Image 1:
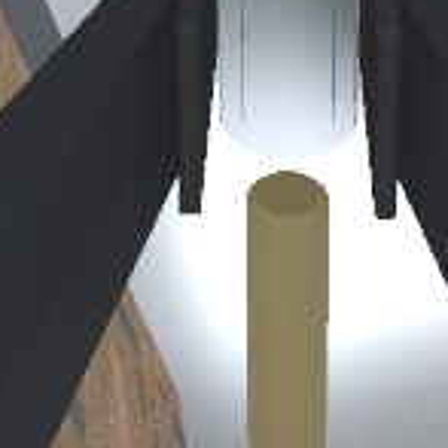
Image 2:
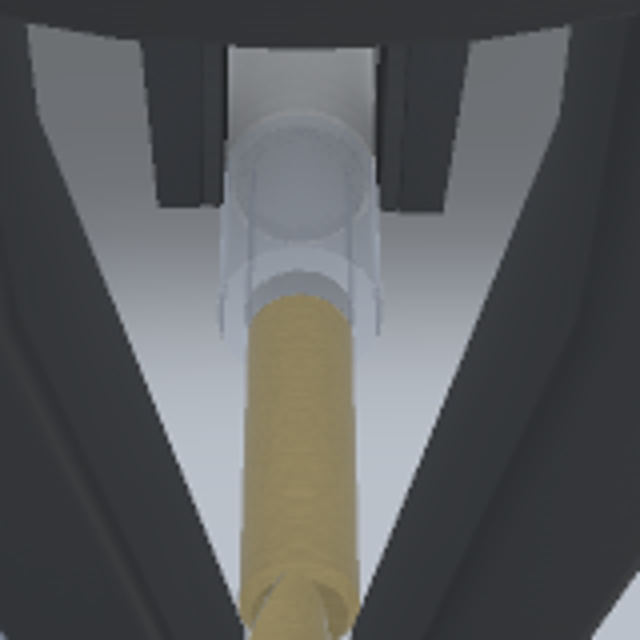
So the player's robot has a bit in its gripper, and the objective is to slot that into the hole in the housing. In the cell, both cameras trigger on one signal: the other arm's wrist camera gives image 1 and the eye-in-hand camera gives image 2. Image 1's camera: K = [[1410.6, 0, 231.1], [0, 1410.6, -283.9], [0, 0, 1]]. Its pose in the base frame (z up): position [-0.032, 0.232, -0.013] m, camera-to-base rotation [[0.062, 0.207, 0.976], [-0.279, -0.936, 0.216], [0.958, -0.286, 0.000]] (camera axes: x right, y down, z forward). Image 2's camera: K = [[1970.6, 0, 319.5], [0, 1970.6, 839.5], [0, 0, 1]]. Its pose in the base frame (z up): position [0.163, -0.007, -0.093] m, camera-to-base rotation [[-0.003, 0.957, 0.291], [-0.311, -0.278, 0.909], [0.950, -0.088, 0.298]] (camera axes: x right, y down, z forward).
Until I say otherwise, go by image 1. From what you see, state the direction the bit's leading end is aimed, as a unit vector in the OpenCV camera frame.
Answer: [-0.01, -0.94, -0.35]

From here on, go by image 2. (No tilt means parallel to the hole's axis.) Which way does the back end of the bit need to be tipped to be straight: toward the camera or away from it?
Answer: The back end needs to be tipped away from the camera.

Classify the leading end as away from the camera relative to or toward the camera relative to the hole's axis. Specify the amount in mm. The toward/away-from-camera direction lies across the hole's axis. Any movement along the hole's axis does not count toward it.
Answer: Toward, 5 mm

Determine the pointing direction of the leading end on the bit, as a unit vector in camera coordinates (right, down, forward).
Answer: [0.00, -0.76, 0.65]

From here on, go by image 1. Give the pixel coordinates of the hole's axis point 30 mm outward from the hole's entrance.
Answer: (288, 278)

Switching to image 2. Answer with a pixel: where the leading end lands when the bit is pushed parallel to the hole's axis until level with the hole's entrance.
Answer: (300, 281)

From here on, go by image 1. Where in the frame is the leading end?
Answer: (287, 192)

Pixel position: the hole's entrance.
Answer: (288, 113)

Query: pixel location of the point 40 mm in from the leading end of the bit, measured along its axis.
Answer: (287, 412)

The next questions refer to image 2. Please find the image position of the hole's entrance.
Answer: (300, 316)

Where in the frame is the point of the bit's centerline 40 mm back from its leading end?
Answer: (299, 574)

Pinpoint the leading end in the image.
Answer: (300, 333)

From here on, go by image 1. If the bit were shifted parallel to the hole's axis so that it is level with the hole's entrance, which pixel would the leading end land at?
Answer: (287, 136)

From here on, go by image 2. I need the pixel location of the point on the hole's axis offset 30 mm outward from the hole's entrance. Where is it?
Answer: (300, 489)

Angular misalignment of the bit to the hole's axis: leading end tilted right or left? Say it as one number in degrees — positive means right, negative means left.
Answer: 0
